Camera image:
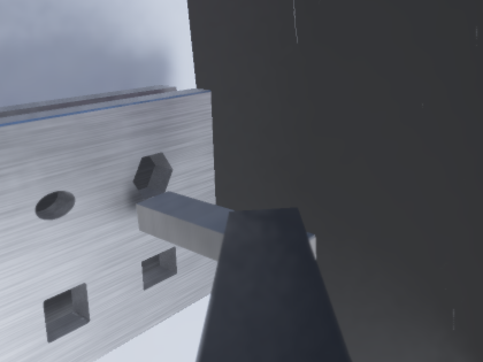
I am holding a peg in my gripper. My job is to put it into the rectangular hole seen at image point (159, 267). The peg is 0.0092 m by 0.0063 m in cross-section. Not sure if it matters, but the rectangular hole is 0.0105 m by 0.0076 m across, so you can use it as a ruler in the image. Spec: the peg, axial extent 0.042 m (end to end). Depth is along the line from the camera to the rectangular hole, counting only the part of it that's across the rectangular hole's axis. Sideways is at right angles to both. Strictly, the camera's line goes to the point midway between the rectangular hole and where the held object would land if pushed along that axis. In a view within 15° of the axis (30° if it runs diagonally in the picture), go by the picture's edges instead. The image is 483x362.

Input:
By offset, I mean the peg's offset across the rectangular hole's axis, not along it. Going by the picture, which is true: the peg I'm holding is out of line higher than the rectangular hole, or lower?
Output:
higher
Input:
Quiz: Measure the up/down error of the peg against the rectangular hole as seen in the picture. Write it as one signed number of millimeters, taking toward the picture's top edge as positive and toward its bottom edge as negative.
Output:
+12 mm
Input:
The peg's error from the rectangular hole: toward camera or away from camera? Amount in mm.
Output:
Toward camera, 13 mm.
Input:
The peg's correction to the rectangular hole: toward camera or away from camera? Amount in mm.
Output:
Away from camera, 13 mm.
